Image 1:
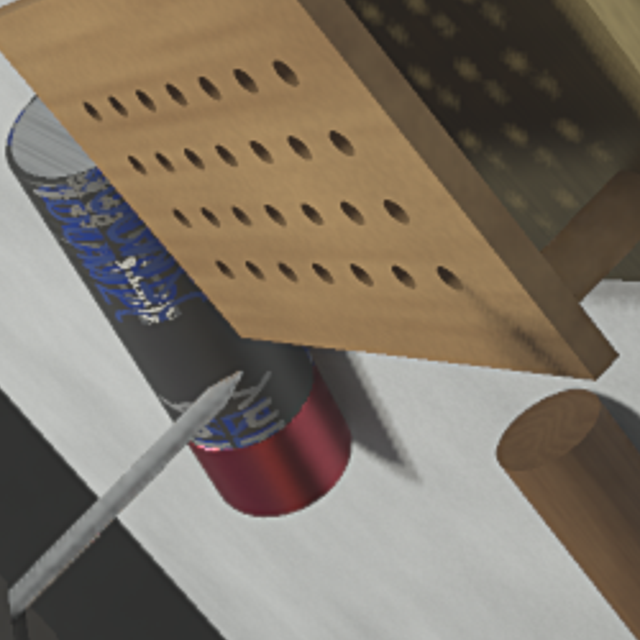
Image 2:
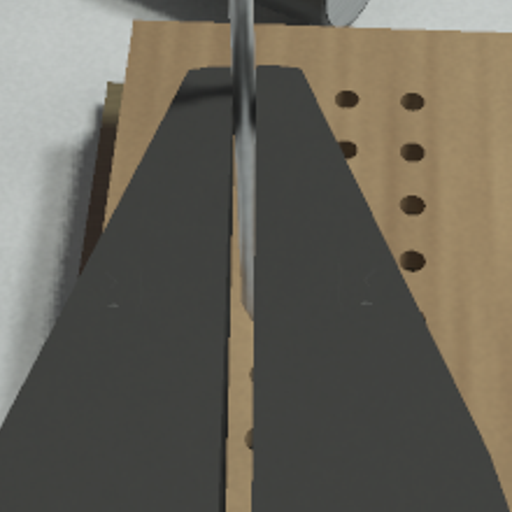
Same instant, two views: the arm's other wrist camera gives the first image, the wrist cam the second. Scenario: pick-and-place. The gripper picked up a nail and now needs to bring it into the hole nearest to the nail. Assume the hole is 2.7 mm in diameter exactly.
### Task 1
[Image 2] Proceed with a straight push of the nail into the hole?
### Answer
Yes. It's lined up and straight, so guide it straight in.
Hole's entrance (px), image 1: [396, 212]
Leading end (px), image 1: [241, 371]
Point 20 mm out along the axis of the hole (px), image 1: [223, 387]
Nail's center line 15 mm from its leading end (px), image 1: [107, 508]
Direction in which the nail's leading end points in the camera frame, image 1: [0.70, -0.69, 0.16]
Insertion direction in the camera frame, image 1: [0.71, -0.69, 0.16]
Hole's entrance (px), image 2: [258, 439]
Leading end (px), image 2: [252, 319]
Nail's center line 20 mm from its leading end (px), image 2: [247, 172]
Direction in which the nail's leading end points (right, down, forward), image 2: [0.04, 0.78, 0.62]
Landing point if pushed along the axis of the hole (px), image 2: [256, 437]
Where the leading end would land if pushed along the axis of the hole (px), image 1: [397, 214]
